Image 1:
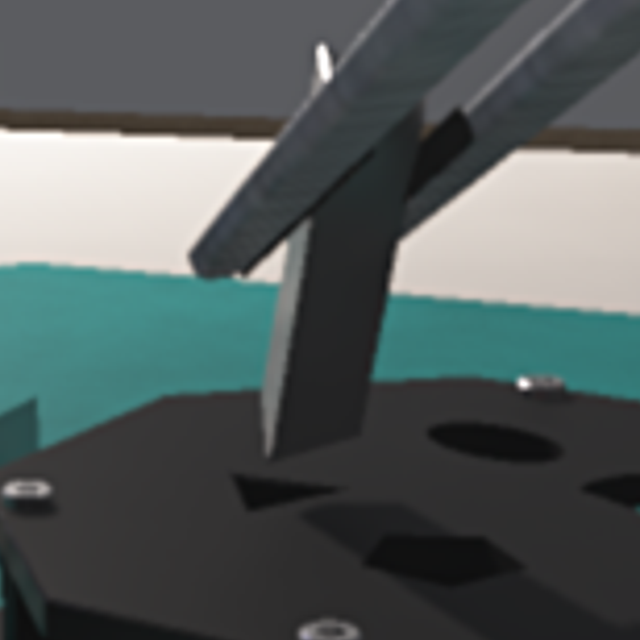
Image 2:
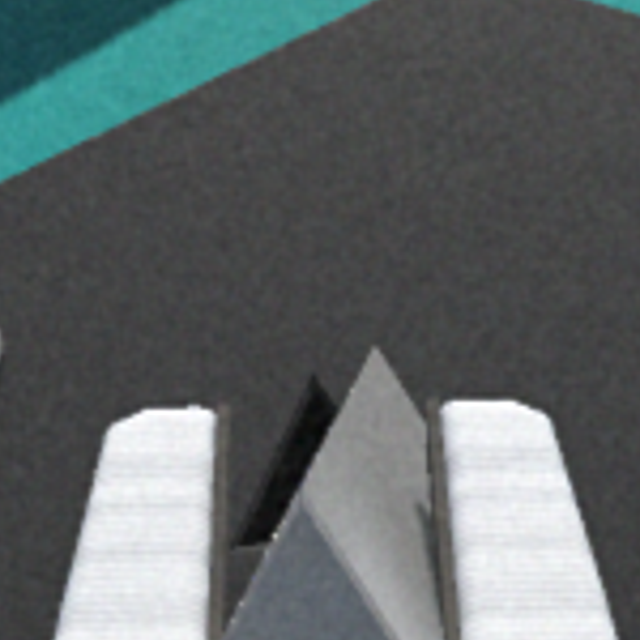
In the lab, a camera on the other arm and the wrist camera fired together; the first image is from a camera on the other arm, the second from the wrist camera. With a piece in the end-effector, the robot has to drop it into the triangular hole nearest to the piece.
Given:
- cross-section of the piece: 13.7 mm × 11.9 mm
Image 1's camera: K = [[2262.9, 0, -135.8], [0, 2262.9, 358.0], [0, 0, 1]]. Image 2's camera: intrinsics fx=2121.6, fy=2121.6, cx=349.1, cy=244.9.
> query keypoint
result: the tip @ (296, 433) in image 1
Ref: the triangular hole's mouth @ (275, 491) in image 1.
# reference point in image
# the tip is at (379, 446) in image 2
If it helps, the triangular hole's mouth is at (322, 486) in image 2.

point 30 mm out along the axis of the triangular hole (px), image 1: (278, 254)
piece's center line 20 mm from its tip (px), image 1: (319, 303)
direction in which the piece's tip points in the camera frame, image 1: [-0.03, 0.80, 0.60]
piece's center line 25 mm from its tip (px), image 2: (351, 521)
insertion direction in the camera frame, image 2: [-0.01, 0.27, 0.96]
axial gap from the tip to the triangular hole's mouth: 6 mm
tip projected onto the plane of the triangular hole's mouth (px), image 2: (378, 460)
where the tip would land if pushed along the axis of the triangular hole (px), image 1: (295, 481)

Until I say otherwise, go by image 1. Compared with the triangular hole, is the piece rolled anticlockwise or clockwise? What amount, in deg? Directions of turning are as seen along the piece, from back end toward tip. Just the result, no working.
4° clockwise

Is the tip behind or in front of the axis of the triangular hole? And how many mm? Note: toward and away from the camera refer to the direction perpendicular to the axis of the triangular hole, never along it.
4 mm behind

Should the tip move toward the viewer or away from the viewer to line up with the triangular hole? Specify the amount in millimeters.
4 mm toward

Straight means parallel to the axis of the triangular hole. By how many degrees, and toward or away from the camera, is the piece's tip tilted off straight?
21 degrees, away from the camera.

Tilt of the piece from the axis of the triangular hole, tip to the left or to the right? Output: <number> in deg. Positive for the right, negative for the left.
-7

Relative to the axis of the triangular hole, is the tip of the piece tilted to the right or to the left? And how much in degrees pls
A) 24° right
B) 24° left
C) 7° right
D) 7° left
D

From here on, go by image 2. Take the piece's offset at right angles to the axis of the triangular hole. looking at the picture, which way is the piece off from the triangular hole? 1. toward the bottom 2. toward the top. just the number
2

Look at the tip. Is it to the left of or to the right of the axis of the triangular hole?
right

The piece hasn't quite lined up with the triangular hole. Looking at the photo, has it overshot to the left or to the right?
It has overshot to the right.
